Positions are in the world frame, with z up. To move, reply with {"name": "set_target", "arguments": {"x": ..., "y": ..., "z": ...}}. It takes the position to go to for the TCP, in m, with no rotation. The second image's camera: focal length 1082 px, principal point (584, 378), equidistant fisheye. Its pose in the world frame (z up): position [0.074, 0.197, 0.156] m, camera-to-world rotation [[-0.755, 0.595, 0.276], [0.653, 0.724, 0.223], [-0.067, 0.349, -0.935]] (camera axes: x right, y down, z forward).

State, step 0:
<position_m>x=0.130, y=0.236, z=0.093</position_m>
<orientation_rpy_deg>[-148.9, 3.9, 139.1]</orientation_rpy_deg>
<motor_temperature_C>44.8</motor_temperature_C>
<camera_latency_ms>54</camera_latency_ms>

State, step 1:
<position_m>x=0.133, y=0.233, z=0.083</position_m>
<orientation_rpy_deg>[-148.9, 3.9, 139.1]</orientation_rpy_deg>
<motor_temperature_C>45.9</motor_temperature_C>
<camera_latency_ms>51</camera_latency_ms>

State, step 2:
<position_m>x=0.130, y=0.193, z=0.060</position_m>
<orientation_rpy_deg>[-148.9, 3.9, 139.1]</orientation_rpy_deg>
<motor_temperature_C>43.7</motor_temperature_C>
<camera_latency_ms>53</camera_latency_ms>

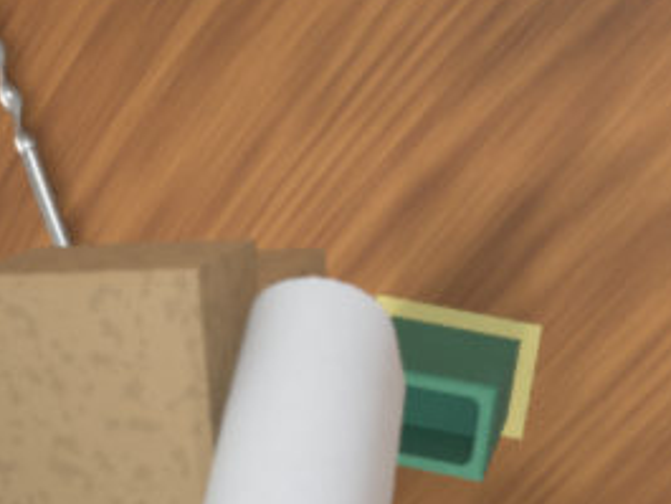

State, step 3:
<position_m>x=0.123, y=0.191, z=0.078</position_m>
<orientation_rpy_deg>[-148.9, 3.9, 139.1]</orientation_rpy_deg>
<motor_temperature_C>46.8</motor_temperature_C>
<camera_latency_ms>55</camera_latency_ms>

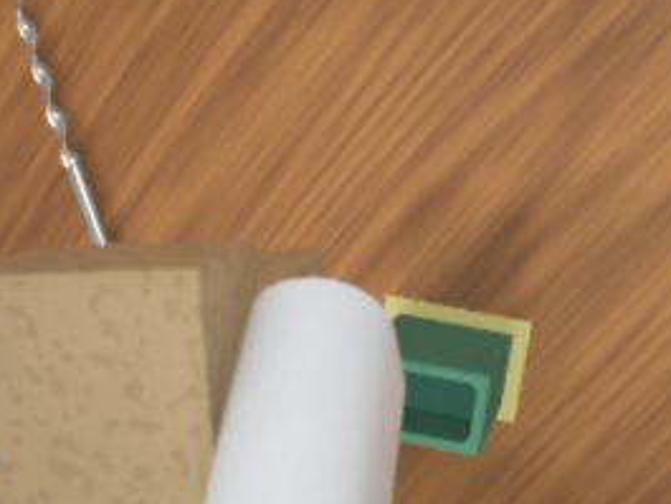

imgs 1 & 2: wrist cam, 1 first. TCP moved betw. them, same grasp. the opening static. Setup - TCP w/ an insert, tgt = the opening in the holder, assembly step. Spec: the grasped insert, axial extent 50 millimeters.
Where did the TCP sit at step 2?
x=0.130, y=0.193, z=0.060
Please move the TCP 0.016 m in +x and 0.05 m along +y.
{"name": "set_target", "arguments": {"x": 0.139, "y": 0.241, "z": 0.078}}
